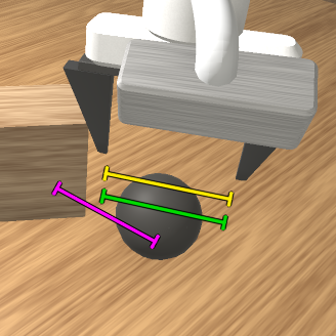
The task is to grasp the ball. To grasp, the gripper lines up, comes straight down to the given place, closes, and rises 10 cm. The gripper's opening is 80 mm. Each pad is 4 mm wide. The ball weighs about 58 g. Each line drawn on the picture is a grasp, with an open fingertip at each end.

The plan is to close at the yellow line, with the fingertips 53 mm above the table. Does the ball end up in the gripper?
No
